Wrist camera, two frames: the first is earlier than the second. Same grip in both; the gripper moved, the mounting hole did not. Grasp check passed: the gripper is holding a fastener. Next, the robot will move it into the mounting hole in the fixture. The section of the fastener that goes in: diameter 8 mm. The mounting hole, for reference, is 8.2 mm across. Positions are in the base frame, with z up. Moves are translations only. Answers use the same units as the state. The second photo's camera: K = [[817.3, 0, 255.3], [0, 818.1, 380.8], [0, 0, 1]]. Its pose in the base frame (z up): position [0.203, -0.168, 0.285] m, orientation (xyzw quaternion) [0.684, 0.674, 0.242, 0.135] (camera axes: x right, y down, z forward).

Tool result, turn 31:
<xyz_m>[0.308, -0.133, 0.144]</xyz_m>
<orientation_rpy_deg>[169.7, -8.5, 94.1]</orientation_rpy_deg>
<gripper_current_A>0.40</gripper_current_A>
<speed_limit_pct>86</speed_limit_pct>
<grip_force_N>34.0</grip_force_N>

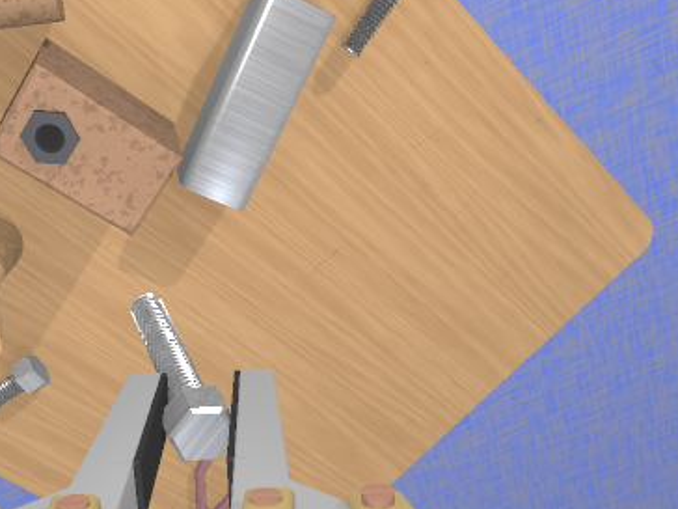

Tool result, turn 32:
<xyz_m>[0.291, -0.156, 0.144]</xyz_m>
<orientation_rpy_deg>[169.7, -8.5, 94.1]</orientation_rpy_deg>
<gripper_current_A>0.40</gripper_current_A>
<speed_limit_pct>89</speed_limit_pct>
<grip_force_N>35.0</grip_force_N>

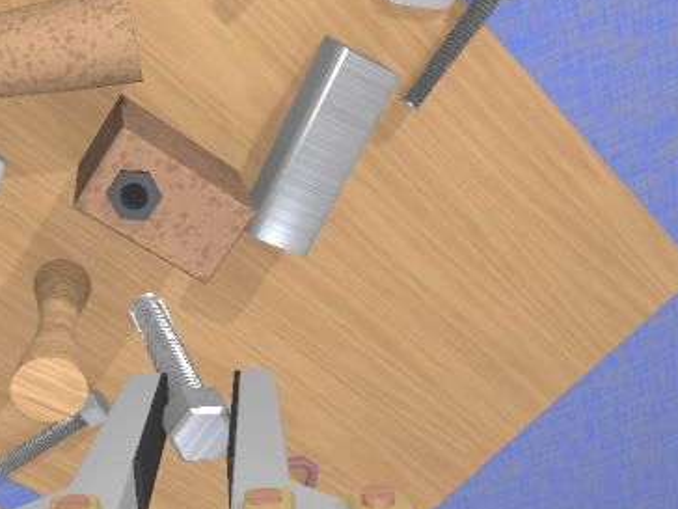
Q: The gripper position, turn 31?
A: [0.308, -0.133, 0.144]

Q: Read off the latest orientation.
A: [169.7, -8.5, 94.1]

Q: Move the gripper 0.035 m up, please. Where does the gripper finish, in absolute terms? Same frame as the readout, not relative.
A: [0.291, -0.156, 0.179]

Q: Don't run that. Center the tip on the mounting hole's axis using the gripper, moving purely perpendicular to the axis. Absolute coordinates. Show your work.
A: Now at [0.291, -0.156, 0.144]
Move by [-0.008, -0.001, 0.000]
x: 0.291 - 0.008 = 0.283
y: -0.156 - 0.001 = -0.157
z: 0.144 + 0.000 = 0.144
Answer: [0.283, -0.157, 0.144]
